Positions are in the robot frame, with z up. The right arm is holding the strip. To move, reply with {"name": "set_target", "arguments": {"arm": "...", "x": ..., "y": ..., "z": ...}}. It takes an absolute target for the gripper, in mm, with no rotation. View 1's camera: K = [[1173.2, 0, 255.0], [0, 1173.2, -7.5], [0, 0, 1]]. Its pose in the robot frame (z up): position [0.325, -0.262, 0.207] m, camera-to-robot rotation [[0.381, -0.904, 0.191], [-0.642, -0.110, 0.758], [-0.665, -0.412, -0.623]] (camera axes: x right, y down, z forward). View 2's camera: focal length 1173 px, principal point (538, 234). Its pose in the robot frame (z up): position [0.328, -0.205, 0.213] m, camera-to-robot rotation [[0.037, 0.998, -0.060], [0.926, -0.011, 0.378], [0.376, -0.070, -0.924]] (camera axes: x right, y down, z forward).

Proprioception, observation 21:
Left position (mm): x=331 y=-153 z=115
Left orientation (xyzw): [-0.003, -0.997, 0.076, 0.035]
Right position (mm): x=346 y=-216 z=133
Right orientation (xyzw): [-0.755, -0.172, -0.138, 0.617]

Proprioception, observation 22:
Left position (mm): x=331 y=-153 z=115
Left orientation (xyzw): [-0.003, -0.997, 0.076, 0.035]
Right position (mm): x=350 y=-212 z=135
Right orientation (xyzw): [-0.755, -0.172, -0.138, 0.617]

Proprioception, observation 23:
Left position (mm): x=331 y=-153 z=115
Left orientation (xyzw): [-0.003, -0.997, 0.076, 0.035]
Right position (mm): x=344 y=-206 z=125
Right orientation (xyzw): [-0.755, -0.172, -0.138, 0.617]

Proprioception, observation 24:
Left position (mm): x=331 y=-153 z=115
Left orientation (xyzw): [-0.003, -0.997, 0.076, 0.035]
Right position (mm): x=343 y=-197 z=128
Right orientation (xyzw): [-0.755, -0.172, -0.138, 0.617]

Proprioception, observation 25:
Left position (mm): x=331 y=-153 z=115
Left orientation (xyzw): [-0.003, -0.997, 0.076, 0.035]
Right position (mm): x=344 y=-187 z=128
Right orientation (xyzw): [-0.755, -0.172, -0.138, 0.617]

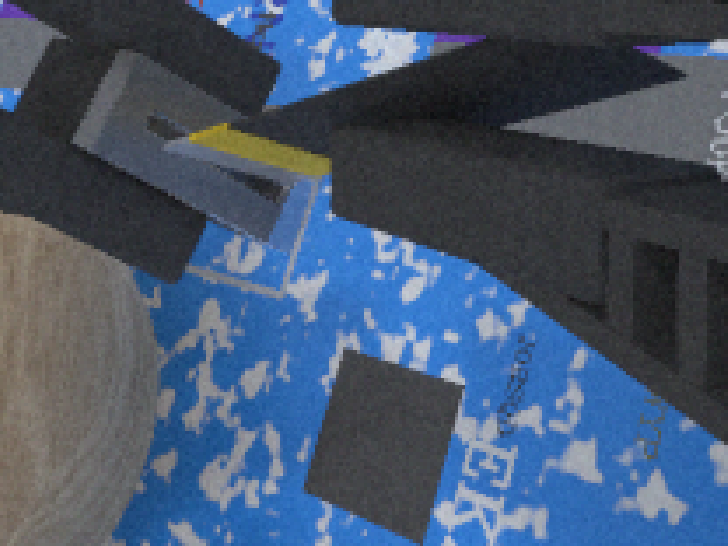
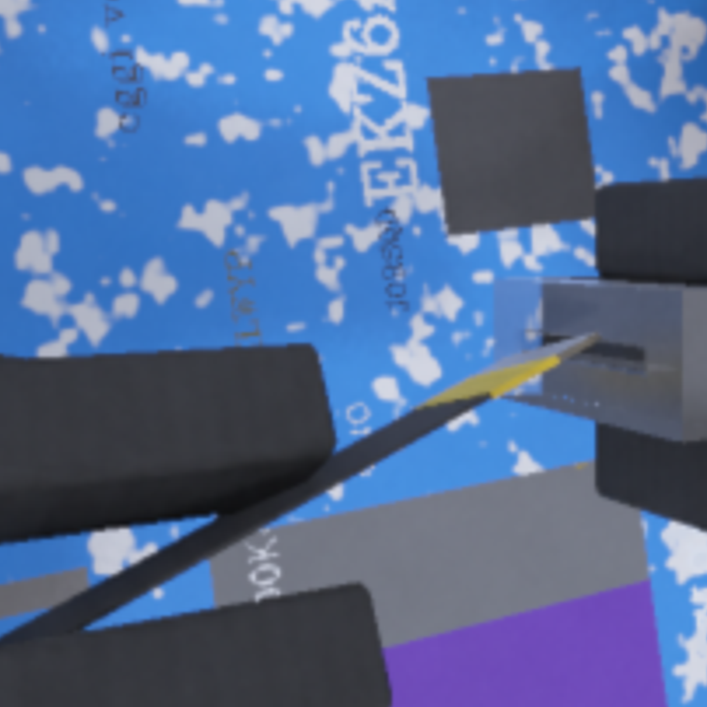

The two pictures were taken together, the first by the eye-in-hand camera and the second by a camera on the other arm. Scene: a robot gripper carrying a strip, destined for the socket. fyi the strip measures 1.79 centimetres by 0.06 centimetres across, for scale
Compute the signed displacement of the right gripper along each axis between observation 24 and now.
x=1 y=10 z=0

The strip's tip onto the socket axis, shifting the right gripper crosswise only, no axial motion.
{"name": "set_target", "arguments": {"arm": "right", "x": 344, "y": -187, "z": 128}}
